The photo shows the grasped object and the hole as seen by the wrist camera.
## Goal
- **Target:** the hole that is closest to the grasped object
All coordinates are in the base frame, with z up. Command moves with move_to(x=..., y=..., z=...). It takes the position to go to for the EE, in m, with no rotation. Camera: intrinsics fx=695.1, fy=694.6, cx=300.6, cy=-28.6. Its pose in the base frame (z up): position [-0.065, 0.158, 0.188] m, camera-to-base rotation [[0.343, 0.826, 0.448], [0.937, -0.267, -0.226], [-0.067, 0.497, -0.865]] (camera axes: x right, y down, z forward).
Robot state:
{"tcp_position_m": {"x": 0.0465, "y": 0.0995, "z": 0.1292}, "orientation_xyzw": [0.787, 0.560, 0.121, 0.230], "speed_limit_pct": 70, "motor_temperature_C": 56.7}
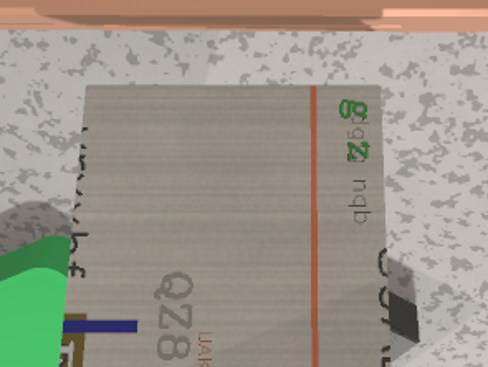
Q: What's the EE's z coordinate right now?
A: 0.1292
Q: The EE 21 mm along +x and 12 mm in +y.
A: move_to(x=0.0675, y=0.1115, z=0.1292)
